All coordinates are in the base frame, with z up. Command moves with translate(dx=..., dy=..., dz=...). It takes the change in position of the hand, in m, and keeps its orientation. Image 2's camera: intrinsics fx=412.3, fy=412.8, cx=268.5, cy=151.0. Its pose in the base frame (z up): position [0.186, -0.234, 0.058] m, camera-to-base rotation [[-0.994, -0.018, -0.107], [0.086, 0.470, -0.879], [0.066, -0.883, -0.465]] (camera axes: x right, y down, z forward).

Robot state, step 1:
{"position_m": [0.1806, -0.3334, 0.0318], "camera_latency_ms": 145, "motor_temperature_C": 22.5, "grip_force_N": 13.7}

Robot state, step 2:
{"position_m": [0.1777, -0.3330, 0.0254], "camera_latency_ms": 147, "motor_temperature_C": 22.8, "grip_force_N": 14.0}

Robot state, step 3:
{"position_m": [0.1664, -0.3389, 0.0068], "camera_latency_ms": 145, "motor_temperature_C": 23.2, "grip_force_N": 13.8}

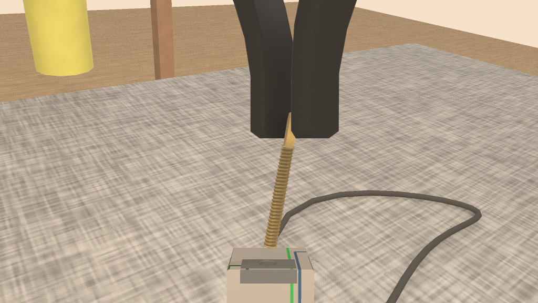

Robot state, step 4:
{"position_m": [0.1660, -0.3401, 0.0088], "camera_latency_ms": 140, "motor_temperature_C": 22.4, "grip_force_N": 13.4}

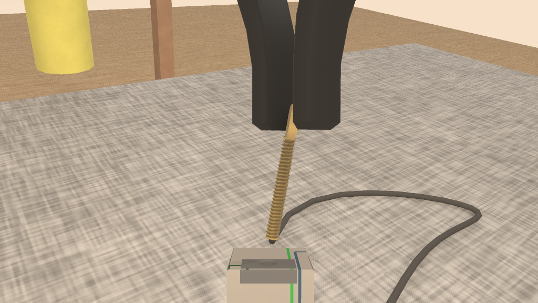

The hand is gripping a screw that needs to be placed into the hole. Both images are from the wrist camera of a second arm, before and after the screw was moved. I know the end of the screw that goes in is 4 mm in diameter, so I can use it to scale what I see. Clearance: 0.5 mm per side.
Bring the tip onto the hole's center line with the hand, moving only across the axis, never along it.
translate(dx=0.0015, dy=0.0033, dz=0.0016)

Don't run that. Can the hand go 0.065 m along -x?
translate(dx=-0.0650, dy=0.0000, dz=0.0000)
